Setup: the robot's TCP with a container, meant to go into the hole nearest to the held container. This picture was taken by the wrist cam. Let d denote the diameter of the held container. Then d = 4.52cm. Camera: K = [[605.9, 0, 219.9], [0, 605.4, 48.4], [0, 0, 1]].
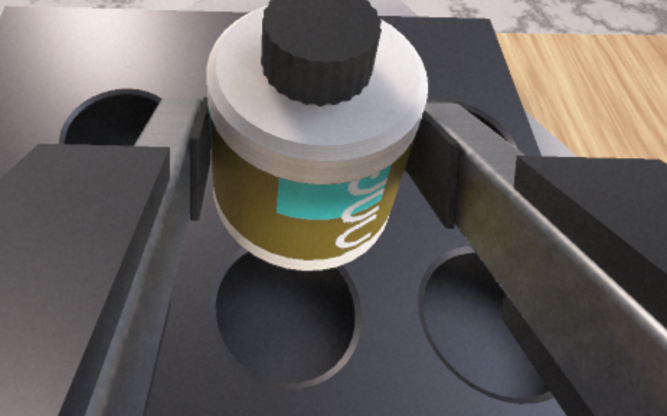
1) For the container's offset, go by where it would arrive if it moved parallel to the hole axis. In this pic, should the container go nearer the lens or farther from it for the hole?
Nearer
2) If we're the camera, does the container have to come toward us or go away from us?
toward us
